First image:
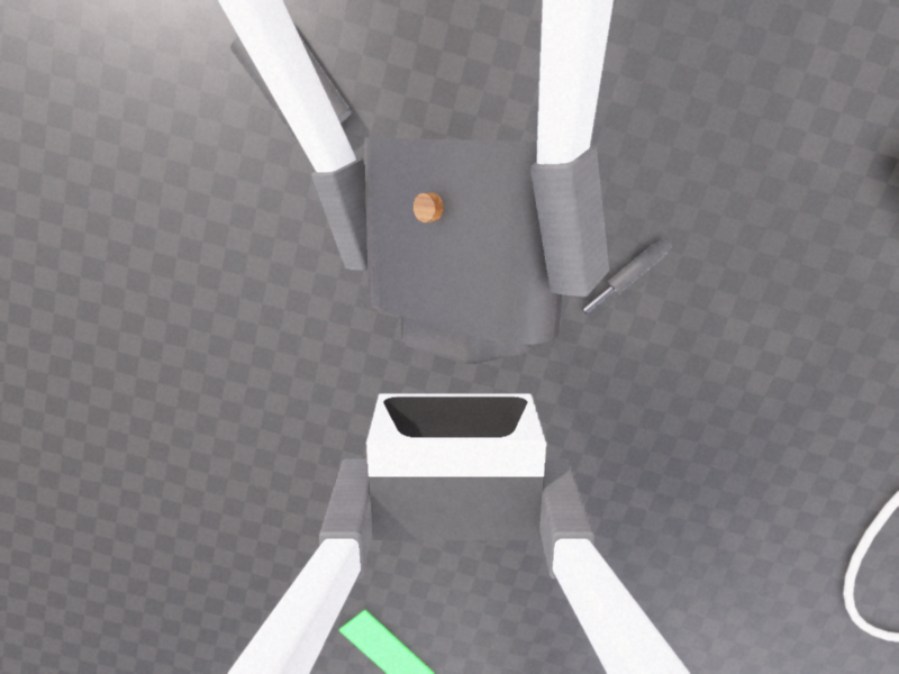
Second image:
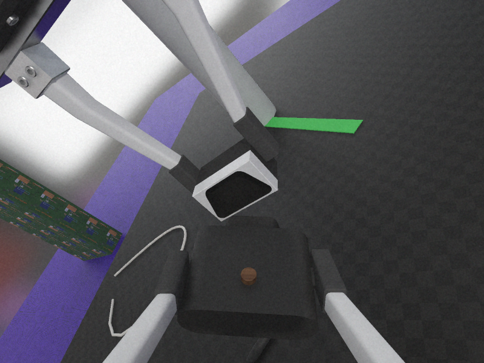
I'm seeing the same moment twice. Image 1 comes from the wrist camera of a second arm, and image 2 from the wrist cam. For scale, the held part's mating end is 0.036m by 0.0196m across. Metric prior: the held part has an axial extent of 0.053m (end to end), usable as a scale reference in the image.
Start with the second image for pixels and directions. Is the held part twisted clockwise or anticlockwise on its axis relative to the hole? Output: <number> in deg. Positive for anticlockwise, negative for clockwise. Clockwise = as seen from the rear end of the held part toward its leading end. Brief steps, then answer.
Across its leading end, its midline runs from x=221, y=226 to x=283, y=229
Matched to the hole, that would run from x=229, y=239 to x=278, y=215
So it's rolled about 39° clockwise
Final answer: -39
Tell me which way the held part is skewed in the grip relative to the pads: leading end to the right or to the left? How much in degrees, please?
right, 4 degrees
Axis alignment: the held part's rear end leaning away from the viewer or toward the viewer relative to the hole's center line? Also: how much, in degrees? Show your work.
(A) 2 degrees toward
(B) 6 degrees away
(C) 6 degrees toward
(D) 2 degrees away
If it were straight, the held part would be seen about 47° from end-on
It's seen about 49° from end-on
Its rear end leans 49 - 47 = 2° away from the viewer, so its leading end points toward the viewer
Final answer: D
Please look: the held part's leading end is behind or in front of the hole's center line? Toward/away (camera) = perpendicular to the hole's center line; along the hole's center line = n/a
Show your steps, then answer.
The second image: leading end at x=252, y=228, hole at x=234, y=193
The first image: leading end at x=456, y=345, hole at x=455, y=415
Let g be the gap along the axis, d the offset away from the second image's camera, and s the offset to the right in the second image
s ≈ 11.9 mm
In the second image it looks 17.1 mm out along the axis: 0.65 g + 0.76 d - 0.04 s = 17.1
In the first image it looks 0.0 mm across the axis (right is positive): 0.68 d - 0.73 s = 0.0
Solving: g = 12.1 mm, d = 12.8 mm
Final answer: behind
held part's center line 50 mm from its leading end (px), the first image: x=461, y=151
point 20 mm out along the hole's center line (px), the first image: x=456, y=340
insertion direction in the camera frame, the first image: [0.00, 0.94, 0.35]
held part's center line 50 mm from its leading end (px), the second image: x=247, y=318
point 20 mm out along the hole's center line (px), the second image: x=230, y=219
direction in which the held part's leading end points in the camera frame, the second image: [0.07, -0.64, 0.77]
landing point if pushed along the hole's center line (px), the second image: x=253, y=212
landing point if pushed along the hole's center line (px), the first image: x=455, y=385
